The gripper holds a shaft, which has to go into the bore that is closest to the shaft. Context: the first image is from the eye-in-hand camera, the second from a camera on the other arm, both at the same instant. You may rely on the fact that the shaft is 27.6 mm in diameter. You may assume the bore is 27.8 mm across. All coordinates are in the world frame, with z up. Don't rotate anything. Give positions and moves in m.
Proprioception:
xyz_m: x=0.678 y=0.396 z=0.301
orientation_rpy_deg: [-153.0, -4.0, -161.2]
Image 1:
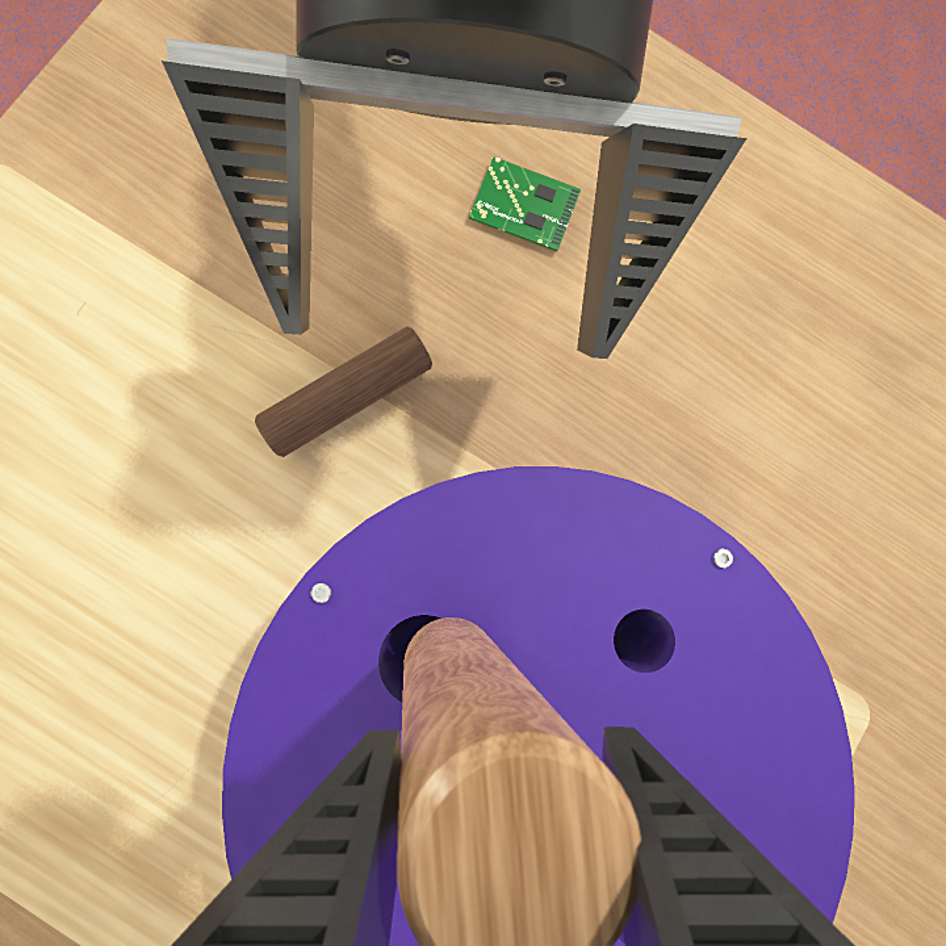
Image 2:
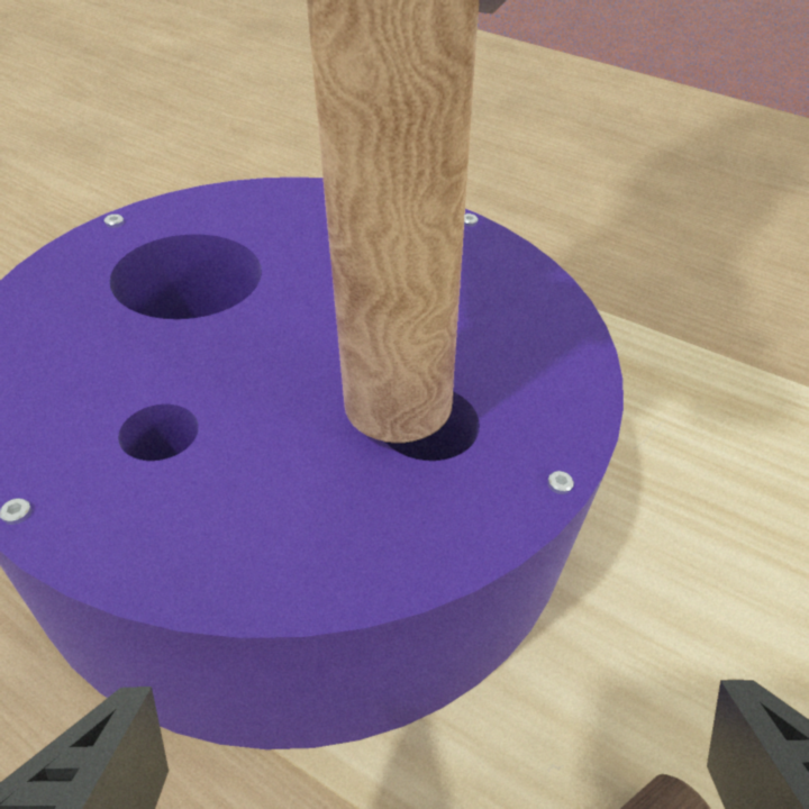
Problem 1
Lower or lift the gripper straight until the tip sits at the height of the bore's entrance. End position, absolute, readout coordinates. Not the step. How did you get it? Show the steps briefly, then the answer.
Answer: Now at x=0.678 y=0.396 z=0.301
Move by x=0.000 y=0.000 z=-0.005
x: 0.678 + 0.000 = 0.678
y: 0.396 + 0.000 = 0.396
z: 0.301 - 0.005 = 0.296
Answer: x=0.678 y=0.396 z=0.296
